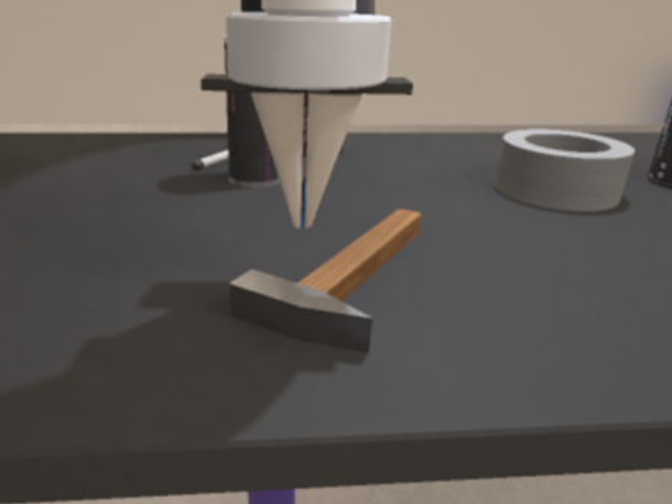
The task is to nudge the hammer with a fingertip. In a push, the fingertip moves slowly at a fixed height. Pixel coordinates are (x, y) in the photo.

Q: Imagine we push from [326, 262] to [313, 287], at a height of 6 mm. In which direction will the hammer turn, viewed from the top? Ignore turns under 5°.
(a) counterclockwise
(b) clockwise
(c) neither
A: b
